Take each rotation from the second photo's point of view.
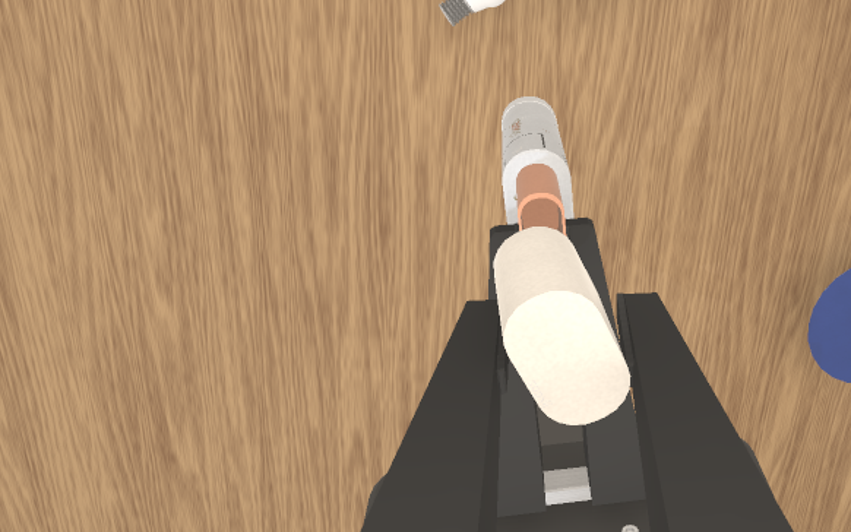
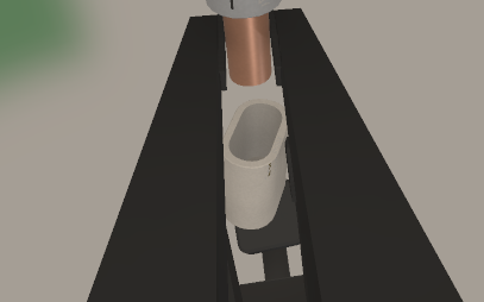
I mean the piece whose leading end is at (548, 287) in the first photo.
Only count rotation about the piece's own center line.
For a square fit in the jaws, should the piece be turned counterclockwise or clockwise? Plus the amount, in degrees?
23 degrees counterclockwise
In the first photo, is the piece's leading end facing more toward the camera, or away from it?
away
